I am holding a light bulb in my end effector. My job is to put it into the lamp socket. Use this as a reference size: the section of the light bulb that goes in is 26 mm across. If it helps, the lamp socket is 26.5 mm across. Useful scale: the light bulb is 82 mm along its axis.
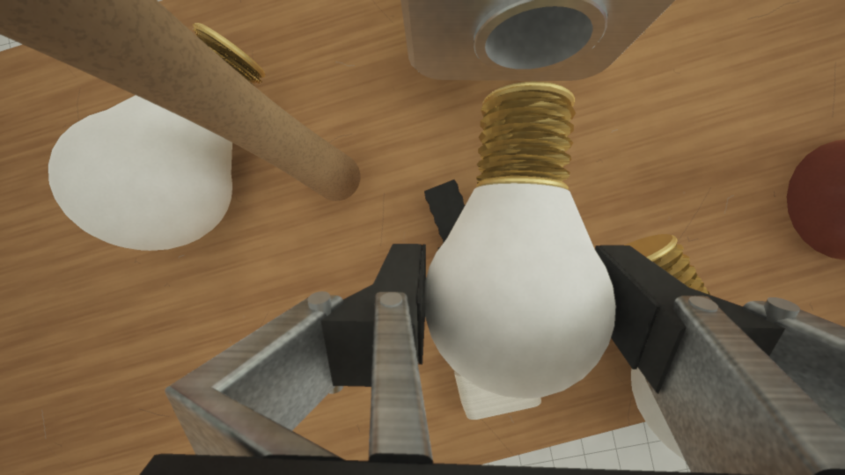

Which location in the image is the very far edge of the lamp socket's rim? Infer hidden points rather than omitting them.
(535, 68)

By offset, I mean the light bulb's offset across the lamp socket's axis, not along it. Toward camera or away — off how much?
7.1 mm away from the camera.

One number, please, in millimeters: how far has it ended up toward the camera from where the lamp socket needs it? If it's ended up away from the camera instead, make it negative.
-7.1 mm

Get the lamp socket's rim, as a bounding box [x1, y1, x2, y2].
[485, 6, 592, 69]

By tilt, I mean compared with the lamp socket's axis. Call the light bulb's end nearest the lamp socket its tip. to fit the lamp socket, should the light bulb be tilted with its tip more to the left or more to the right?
left

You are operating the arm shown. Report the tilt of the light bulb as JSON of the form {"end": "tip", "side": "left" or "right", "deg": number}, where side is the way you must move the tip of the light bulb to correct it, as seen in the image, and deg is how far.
{"end": "tip", "side": "left", "deg": 3}

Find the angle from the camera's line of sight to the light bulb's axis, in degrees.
66

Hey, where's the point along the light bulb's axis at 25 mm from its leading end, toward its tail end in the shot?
(520, 188)

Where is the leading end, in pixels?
(526, 101)

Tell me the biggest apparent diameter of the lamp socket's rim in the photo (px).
109

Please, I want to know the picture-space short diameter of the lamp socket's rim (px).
59

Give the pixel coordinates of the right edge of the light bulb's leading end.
(571, 99)

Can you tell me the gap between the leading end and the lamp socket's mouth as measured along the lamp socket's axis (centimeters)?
1.26

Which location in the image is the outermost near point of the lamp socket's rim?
(537, 7)

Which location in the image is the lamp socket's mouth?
(536, 42)

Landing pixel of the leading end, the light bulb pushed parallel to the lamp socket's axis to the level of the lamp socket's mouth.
(527, 58)

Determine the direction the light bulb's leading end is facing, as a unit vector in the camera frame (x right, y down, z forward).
[0.08, -1.00, 0.01]
